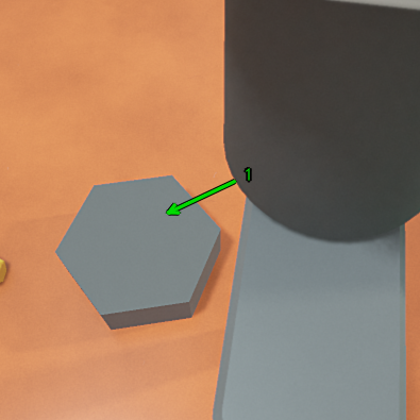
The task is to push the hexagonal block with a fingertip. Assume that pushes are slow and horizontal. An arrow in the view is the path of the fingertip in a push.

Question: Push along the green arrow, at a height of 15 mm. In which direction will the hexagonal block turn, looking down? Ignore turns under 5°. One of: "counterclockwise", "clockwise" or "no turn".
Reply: counterclockwise
